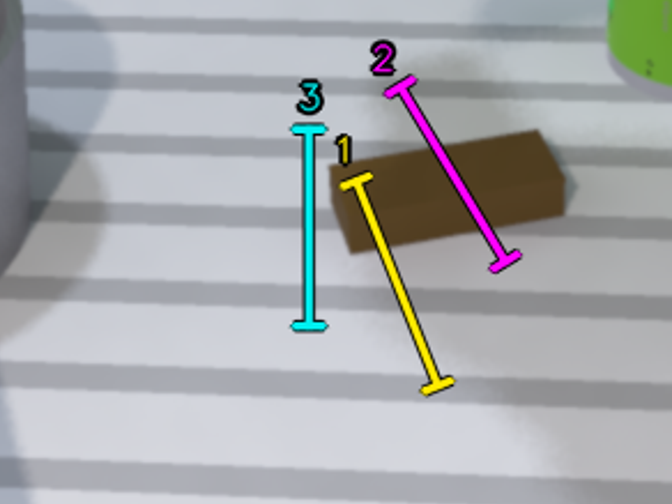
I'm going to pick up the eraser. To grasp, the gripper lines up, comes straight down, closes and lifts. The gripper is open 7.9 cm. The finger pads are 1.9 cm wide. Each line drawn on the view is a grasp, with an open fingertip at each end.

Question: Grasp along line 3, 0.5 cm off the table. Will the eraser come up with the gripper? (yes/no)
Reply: no
